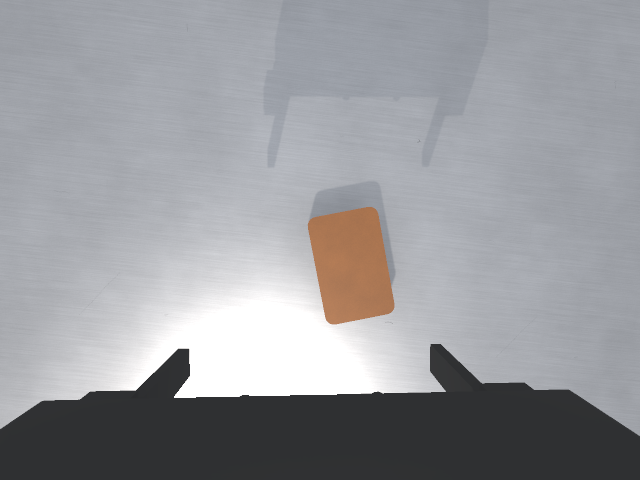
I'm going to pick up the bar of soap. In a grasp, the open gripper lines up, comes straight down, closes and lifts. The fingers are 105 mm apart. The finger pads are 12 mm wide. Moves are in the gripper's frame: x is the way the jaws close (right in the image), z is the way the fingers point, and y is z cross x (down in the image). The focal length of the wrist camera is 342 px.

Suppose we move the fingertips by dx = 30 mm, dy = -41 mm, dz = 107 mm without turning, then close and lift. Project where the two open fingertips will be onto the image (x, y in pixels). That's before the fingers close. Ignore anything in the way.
(280, 246) and (420, 245)

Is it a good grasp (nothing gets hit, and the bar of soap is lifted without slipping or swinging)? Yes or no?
Yes
